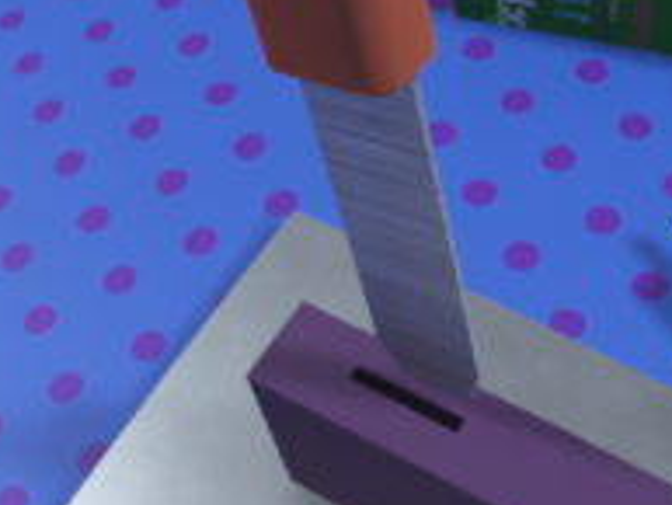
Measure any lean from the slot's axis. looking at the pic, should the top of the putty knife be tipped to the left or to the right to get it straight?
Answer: right
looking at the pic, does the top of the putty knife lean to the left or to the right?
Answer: left
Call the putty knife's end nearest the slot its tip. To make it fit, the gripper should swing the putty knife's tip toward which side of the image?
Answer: Left
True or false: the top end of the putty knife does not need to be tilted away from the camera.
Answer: True
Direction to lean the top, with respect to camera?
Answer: Toward the camera.
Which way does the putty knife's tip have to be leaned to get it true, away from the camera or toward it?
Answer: Away
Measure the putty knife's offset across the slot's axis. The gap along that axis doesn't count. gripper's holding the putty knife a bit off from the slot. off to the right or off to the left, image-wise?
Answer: to the right
